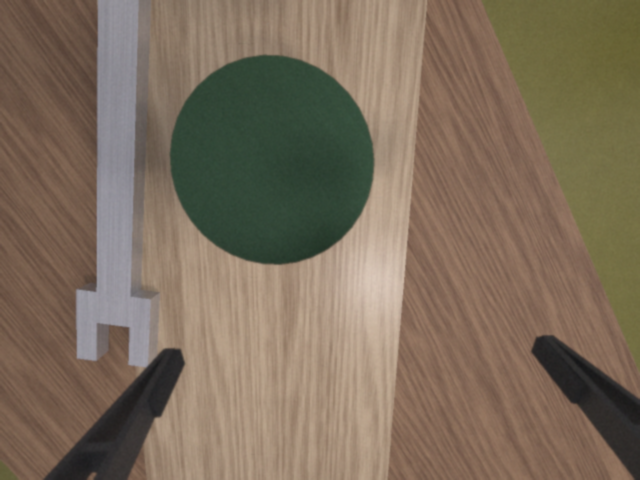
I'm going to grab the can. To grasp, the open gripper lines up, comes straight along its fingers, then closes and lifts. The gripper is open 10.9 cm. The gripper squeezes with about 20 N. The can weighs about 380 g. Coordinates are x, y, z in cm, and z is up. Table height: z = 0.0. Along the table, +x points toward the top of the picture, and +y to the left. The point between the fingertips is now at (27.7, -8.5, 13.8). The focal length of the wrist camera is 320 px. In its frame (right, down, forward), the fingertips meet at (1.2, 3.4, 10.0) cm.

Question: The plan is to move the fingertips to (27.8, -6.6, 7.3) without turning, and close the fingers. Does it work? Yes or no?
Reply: No

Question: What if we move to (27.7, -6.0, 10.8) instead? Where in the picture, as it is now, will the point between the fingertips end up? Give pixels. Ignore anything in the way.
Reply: (287, 309)

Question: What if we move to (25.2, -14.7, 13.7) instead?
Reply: (541, 413)
